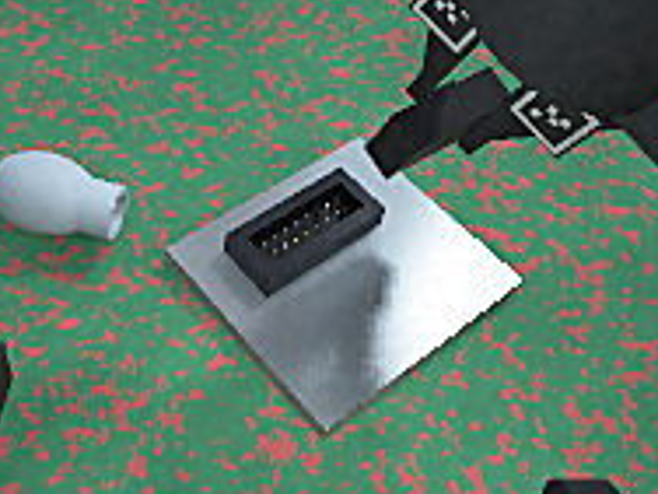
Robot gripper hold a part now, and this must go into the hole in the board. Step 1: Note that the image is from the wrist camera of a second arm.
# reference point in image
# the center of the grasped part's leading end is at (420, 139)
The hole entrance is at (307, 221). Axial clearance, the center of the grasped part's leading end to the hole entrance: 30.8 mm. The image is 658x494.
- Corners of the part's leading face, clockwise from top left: (362, 147), (452, 101), (474, 132), (385, 180)
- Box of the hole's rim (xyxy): [246, 181, 365, 263]
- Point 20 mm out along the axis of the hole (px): (317, 177)
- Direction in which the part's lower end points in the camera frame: [-0.33, 0.38, 0.86]
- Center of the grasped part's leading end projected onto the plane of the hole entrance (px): (395, 208)
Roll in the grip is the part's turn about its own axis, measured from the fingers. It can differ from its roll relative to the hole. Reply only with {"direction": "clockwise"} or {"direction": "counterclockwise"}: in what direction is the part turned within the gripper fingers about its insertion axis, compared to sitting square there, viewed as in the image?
{"direction": "clockwise"}
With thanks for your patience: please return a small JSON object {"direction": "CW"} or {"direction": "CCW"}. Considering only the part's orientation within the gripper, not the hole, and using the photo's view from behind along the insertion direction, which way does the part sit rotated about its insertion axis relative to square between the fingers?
{"direction": "CW"}
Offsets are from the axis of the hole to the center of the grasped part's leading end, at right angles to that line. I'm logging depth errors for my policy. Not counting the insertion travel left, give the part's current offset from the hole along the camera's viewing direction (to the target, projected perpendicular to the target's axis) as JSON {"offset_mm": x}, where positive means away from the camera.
{"offset_mm": 14.5}
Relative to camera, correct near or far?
Near
